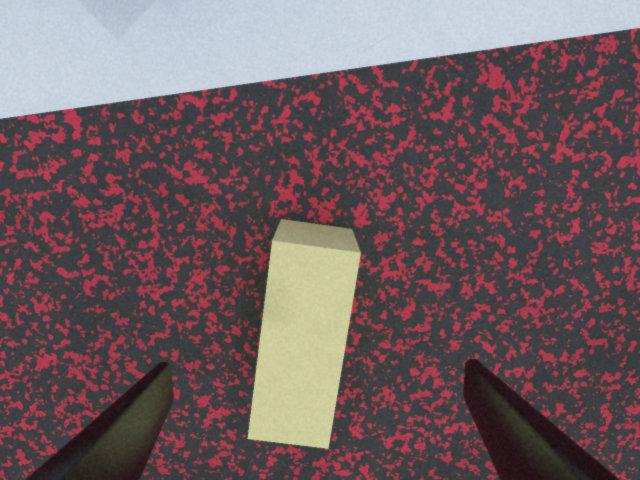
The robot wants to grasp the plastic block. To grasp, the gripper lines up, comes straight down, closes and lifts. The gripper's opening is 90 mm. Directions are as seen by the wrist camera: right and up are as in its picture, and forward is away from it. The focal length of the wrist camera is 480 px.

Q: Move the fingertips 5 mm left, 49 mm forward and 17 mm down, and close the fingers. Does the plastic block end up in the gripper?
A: Yes.

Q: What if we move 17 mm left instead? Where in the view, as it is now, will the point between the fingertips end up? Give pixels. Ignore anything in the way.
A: (265, 379)
